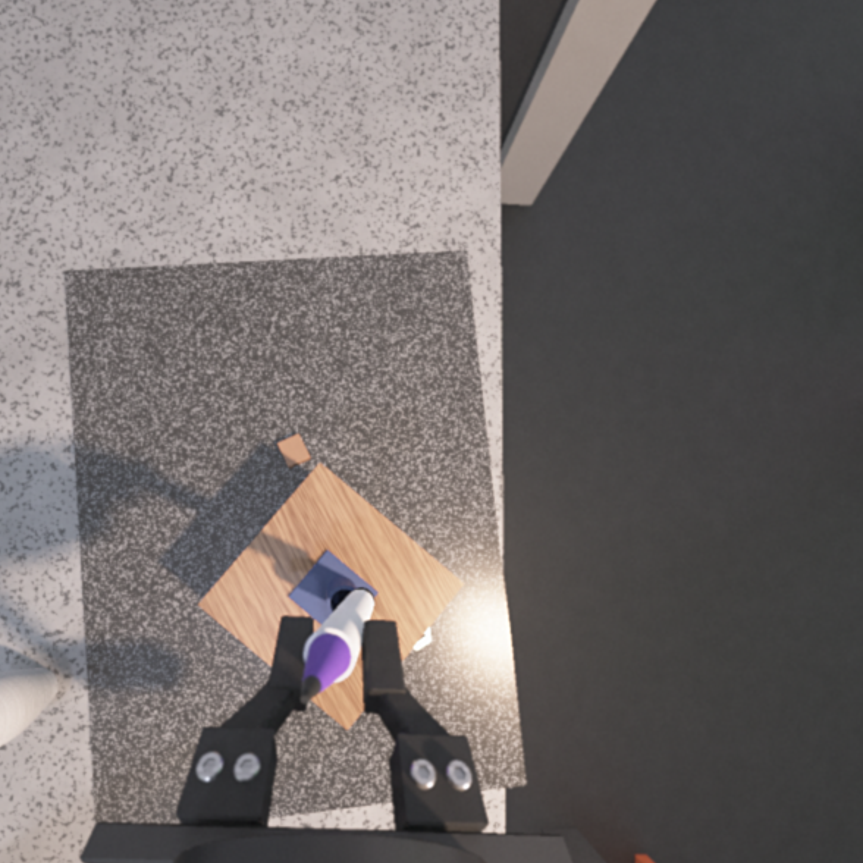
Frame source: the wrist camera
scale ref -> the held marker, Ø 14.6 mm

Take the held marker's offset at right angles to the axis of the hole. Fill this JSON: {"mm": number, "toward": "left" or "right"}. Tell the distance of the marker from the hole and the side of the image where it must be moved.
{"mm": 10.1, "toward": "left"}
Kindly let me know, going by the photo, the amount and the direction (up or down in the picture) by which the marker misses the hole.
Up, 2.6 mm
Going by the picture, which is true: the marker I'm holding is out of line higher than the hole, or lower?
higher
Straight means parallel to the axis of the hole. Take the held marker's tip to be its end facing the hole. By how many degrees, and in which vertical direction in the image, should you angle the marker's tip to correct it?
2° up
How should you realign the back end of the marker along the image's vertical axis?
Tilt it down
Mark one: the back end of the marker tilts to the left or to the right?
left
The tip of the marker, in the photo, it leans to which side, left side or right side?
right
